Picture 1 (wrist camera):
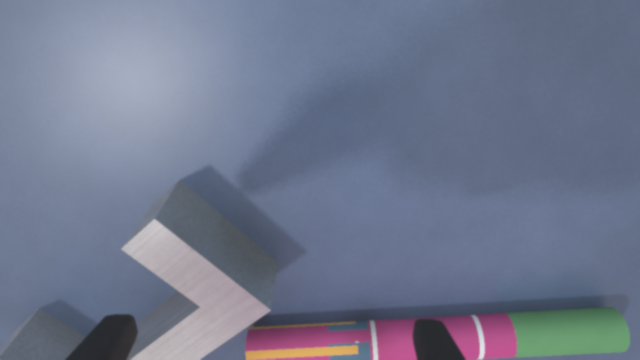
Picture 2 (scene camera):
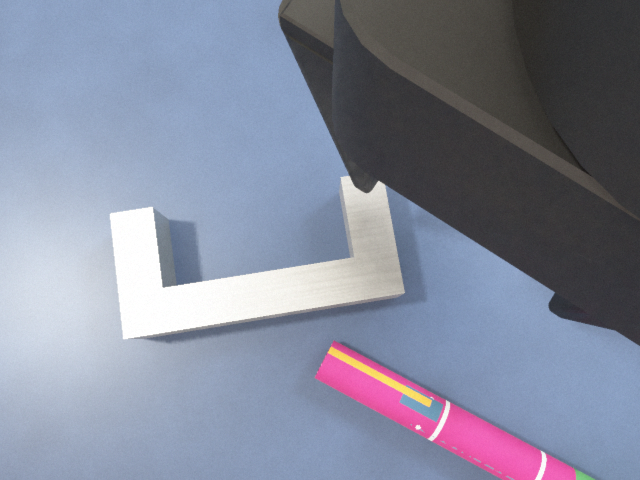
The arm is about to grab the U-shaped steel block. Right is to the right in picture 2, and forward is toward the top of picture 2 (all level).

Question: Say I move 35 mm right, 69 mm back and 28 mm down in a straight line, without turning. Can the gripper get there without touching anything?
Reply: Yes.
